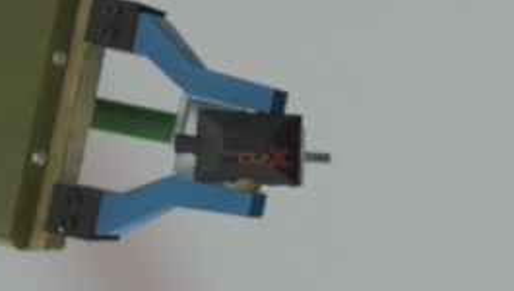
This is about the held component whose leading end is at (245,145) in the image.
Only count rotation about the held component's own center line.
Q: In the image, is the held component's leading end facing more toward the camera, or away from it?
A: Toward
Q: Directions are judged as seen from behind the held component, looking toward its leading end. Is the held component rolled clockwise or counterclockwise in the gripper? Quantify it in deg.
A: Clockwise, 9 degrees
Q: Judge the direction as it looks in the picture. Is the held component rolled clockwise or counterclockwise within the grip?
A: Counterclockwise
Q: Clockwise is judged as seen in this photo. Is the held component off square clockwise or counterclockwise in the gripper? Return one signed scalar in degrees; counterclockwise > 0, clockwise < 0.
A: 9
